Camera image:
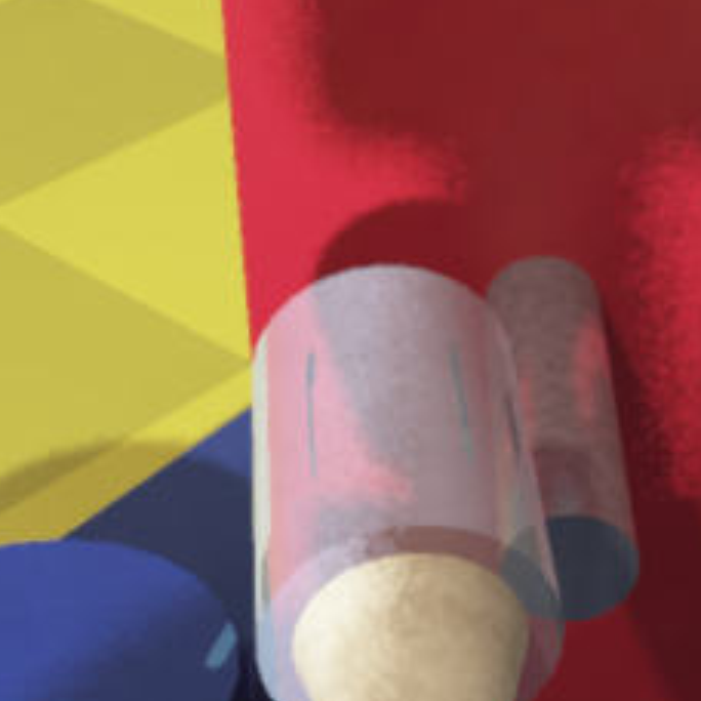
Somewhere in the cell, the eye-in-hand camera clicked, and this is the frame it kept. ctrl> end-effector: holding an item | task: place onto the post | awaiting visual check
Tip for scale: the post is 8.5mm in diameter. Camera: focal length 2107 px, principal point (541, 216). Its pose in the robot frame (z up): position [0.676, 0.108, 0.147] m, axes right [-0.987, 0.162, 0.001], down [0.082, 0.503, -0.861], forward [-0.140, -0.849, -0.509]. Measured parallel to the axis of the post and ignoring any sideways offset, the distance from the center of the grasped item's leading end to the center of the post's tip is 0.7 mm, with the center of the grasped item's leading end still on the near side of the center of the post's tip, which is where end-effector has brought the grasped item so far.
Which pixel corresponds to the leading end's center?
(382, 370)
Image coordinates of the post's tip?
(570, 569)
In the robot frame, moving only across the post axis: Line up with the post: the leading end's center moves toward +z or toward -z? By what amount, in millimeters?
15.6 mm -z
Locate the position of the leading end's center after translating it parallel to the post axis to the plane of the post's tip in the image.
(382, 363)
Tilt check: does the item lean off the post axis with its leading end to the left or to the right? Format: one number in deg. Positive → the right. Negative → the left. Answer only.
-4
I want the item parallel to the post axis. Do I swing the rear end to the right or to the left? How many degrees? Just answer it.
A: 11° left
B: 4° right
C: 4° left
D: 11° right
C
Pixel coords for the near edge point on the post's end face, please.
(568, 514)
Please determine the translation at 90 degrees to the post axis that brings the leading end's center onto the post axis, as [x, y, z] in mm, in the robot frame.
[-10.8, 1.1, -15.6]
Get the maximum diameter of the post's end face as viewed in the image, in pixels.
138
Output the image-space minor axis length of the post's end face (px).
106
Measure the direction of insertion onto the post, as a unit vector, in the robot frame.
[-0.10, -0.99, 0.00]
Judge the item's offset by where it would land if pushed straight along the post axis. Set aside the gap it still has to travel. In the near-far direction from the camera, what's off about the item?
It's too near the camera.
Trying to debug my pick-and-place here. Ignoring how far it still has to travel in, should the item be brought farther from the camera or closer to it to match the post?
Farther
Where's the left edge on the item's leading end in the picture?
(252, 383)
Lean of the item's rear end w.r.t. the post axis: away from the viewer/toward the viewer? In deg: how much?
2° away
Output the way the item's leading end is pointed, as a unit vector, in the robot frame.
[-0.04, -1.00, 0.03]
